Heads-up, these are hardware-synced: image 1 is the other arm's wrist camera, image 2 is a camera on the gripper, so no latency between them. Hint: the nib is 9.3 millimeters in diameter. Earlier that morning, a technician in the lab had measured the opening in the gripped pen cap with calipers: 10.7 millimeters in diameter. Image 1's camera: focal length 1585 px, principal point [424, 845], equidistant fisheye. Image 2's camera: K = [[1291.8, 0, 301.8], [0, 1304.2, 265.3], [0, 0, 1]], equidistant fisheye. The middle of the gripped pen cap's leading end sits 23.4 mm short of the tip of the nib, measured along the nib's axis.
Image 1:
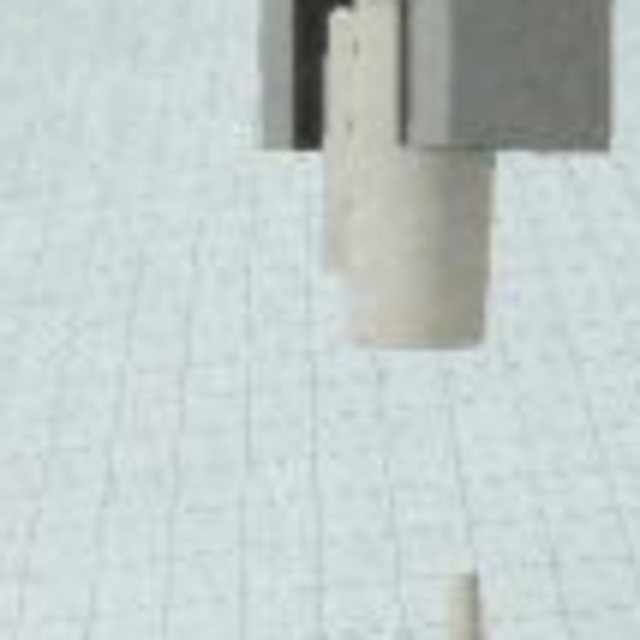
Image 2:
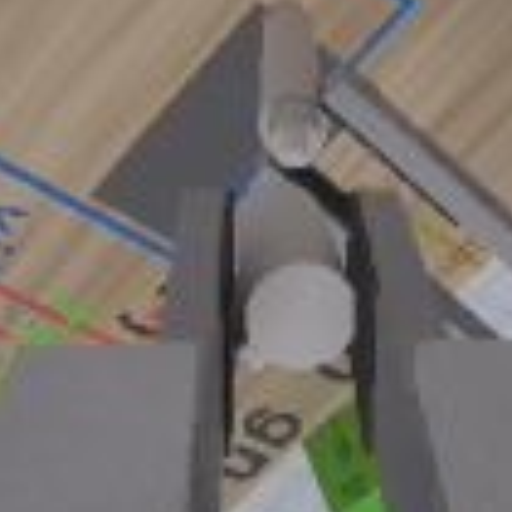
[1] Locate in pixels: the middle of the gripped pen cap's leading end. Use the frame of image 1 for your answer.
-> [414, 338]
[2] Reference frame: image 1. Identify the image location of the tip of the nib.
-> [463, 570]
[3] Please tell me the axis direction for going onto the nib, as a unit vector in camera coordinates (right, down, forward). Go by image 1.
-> [0.00, 0.92, 0.39]
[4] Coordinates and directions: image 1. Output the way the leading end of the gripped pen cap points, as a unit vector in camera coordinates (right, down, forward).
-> [-0.05, 0.88, 0.47]
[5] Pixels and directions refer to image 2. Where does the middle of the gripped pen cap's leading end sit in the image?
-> [276, 227]
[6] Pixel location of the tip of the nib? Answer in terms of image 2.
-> [295, 157]
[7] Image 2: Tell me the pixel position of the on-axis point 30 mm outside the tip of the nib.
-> [299, 214]
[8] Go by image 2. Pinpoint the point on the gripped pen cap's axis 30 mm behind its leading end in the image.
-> [299, 307]
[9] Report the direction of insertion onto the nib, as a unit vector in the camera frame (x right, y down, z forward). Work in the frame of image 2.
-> [-0.02, -0.34, 0.94]
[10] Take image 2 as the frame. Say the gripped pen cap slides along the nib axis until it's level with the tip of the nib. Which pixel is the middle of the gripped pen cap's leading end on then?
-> [276, 181]
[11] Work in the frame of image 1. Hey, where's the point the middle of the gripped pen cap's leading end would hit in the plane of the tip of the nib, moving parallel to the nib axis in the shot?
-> [414, 570]
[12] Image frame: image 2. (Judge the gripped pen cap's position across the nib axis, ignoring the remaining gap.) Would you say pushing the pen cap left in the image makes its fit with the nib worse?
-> Yes
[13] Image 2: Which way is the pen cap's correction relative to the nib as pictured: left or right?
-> Right
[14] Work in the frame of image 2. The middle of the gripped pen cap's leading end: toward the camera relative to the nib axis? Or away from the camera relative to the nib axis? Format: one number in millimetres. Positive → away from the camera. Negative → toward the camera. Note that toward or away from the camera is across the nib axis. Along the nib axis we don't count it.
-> +4
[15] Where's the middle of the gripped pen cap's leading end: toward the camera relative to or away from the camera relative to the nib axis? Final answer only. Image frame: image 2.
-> Away
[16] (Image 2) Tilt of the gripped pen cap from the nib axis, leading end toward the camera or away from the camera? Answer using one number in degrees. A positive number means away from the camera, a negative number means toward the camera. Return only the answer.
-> -1
